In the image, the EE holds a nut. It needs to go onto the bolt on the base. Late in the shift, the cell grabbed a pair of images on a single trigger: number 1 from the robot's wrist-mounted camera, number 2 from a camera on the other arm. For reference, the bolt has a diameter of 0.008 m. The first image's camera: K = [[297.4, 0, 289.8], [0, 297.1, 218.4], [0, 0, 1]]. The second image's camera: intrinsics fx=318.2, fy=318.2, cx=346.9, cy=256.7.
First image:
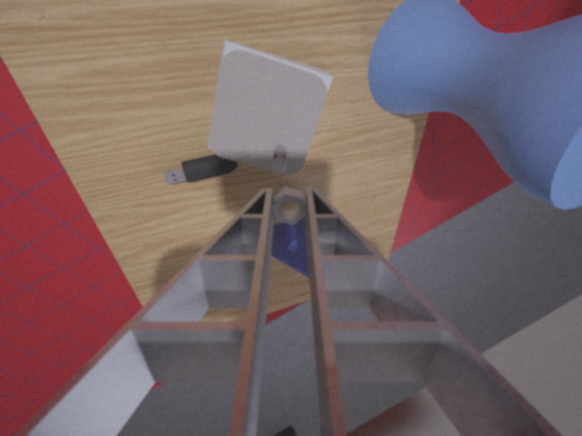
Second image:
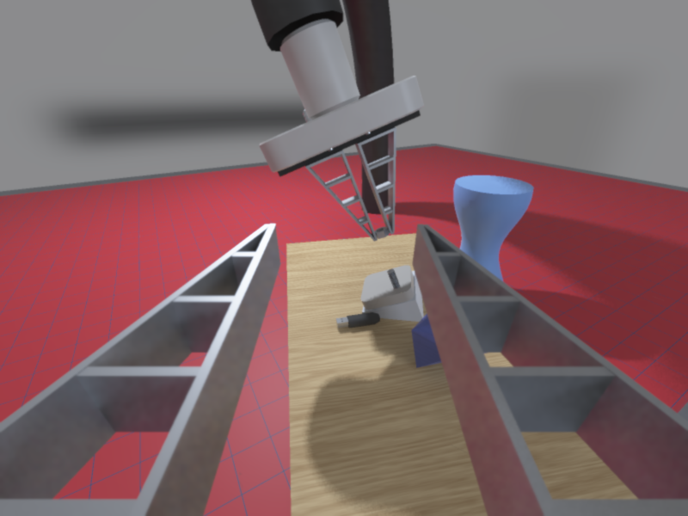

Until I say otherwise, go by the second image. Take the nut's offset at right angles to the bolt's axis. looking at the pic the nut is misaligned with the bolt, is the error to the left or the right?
to the right
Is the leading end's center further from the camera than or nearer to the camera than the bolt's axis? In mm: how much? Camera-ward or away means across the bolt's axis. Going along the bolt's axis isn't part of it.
0.1 mm further
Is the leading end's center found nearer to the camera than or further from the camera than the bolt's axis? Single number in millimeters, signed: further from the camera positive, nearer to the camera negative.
0.1
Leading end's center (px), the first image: [289, 201]
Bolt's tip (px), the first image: [279, 164]
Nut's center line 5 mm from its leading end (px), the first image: [289, 207]
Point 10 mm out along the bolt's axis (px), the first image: [278, 172]
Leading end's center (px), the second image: [382, 235]
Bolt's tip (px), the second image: [390, 270]
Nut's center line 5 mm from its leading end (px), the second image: [381, 231]
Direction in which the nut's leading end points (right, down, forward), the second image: [0.36, 0.85, 0.38]
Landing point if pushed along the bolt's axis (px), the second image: [395, 268]
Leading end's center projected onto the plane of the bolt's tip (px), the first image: [289, 165]
